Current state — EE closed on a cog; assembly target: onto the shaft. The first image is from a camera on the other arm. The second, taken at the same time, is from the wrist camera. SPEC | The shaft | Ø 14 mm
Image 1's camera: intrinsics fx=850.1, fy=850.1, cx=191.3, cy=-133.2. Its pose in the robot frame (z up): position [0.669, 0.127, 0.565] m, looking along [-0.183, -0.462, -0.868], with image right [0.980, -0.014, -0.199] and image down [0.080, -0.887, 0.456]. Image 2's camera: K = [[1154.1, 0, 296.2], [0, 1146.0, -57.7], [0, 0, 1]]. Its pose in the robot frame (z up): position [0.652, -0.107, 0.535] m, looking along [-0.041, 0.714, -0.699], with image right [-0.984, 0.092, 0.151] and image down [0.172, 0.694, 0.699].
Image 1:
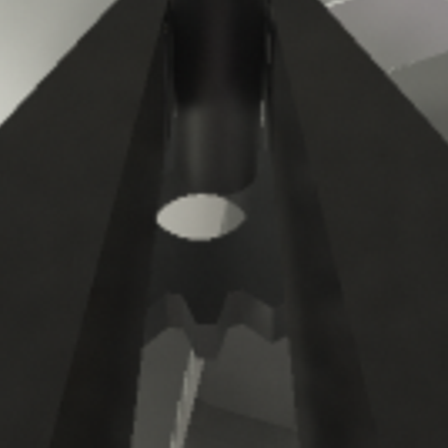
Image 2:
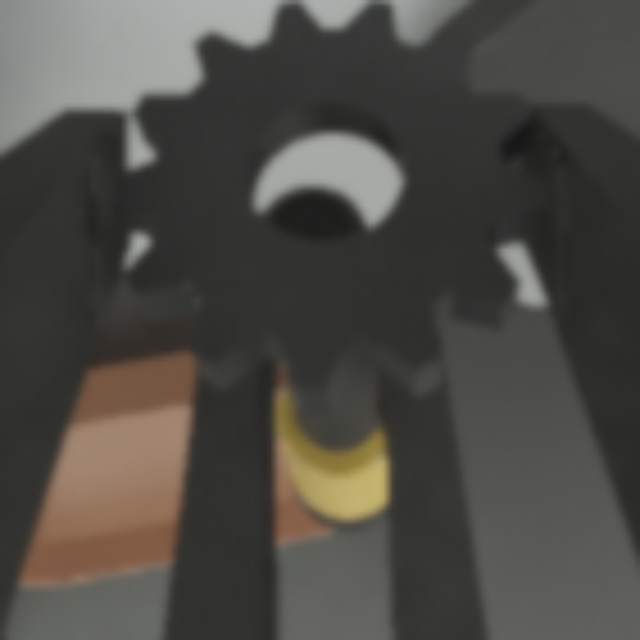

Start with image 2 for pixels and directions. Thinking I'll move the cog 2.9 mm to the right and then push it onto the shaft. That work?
No. That move goes the wrong way. Tilt the cog's back end 2.1° away from the viewer, pivoting on its leading end. Shift the cog 2.9 mm to the left. Then push it straight on.
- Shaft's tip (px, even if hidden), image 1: (217, 172)
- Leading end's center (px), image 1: (200, 199)
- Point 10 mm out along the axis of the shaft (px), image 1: (217, 215)
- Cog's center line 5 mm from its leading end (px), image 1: (200, 220)
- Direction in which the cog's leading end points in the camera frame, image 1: [-0.02, -0.92, -0.40]
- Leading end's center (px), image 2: (329, 200)
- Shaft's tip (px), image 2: (309, 226)
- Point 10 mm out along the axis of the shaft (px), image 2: (302, 183)
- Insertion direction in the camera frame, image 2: [0.09, 0.67, 0.74]
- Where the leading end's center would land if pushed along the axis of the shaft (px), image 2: (333, 226)
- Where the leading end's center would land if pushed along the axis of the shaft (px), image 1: (200, 172)
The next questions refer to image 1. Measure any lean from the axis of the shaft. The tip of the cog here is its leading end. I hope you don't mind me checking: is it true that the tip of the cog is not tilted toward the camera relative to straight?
Yes
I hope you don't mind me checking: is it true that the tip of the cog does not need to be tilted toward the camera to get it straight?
No
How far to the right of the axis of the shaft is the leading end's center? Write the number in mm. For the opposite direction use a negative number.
-2.9
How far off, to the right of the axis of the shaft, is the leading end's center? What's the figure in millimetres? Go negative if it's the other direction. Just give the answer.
-2.9
